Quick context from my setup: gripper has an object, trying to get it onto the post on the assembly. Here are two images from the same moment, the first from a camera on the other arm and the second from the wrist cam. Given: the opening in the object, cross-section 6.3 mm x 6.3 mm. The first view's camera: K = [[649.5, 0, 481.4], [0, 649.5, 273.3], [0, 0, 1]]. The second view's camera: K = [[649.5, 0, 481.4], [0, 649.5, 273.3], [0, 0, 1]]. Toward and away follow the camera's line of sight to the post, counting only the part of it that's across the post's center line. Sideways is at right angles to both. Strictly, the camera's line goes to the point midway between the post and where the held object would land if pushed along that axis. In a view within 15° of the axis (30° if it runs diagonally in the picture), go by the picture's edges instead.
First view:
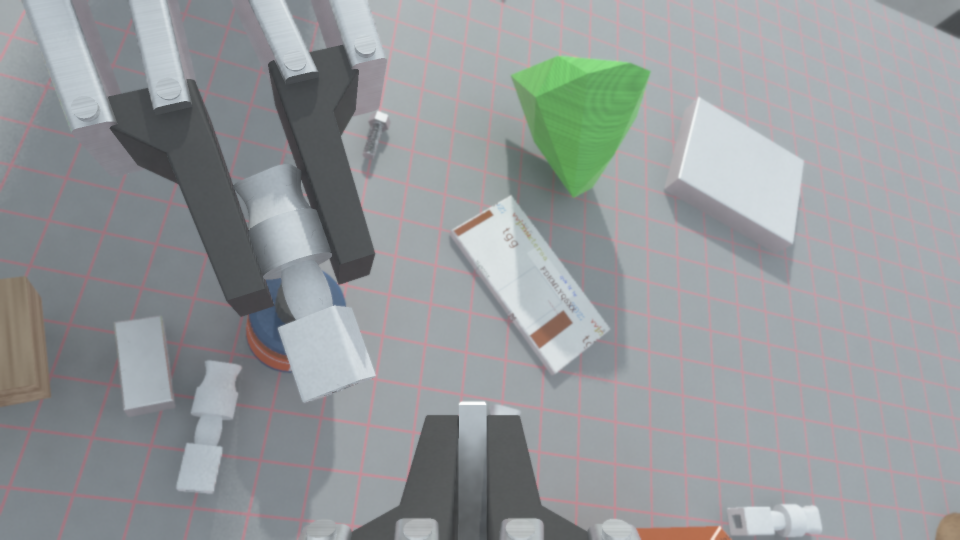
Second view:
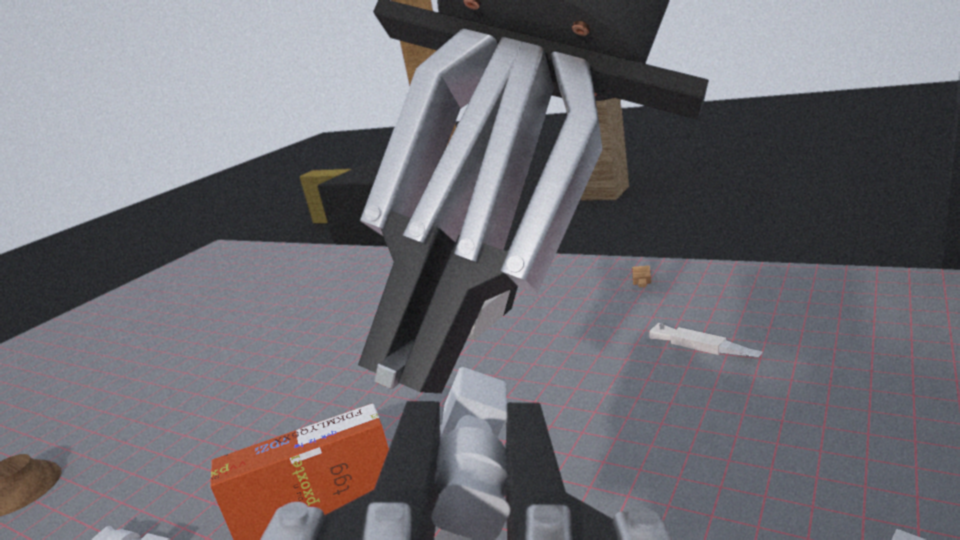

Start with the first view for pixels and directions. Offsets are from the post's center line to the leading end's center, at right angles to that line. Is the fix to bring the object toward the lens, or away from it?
Away from the lens, 5 mm.
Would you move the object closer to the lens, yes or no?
No
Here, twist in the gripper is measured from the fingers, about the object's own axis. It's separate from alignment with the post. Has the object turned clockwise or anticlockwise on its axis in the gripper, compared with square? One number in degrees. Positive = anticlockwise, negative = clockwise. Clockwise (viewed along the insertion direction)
-20.4
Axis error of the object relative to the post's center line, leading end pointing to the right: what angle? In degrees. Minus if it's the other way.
21.0
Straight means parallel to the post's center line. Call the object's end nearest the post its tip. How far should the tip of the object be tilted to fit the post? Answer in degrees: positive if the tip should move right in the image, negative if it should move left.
-21.0°
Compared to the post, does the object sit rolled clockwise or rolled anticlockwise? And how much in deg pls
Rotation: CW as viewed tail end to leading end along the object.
clockwise, 7.0°
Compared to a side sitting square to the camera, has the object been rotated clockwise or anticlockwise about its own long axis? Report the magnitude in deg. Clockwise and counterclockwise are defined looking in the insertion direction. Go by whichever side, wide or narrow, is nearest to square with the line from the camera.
clockwise, 18.8°
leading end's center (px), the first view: [341, 389]
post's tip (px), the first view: [472, 401]
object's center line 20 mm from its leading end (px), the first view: [309, 299]
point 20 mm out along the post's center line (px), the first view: [473, 310]
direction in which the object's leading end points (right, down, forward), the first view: [0.36, 0.93, -0.12]
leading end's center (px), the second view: [474, 394]
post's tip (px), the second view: [384, 377]
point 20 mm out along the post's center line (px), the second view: [344, 407]
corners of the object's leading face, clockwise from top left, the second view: [460, 365], [506, 381], [488, 422], [443, 406]
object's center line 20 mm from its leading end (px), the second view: [473, 435]
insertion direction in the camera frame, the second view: [0.36, -0.23, 0.90]
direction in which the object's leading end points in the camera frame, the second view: [0.01, -0.30, 0.96]
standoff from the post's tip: 3 mm
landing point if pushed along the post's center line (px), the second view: [478, 390]
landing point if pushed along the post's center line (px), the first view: [340, 402]
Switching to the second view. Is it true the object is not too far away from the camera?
Yes
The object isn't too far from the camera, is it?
No, it isn't.
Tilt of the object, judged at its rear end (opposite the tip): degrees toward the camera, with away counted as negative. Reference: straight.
12.9°
